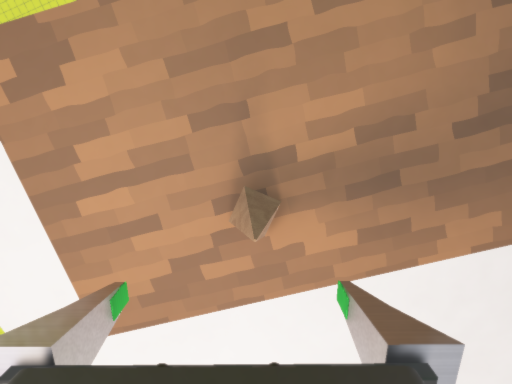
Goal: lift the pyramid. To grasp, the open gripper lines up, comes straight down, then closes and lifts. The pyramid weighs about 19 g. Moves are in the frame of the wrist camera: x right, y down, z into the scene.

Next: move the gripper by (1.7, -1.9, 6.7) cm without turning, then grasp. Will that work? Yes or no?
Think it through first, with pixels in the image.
Open fingertips: (194, 232) and (332, 232)
Their height above the table: 4.7 cm
Way in: clear.
The fingers overlap it by 1.6 cm from their tips.
Width at the pads: 1.3 cm
Once gripped, the pads press on it about 20° from head-on.
Weight: about 19 g
Center of mass: (254, 217), 0.0 cm horizontally from the middle of where it's gripped
The pads can hold that.
Answer: Yes
